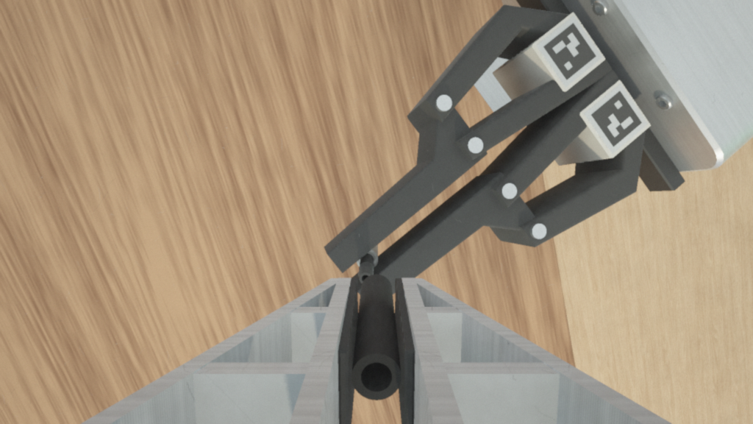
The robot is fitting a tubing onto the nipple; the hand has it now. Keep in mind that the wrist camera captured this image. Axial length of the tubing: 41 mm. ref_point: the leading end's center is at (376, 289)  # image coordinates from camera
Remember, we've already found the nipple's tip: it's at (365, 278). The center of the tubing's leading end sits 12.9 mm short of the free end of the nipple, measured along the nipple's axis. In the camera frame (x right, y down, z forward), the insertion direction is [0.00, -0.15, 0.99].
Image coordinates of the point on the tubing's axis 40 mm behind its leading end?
(376, 372)
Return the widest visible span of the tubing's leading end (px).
31 px
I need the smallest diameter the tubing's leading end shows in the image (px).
30 px
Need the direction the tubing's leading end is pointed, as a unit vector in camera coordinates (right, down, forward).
[0.00, -0.15, 0.99]
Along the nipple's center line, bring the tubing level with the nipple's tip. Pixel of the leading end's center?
(376, 273)
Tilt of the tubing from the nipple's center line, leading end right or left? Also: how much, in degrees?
0 degrees
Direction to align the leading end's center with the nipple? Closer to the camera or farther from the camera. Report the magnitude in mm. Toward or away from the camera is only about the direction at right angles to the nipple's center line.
farther, 1.5 mm
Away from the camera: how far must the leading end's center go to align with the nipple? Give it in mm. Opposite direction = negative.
1.5
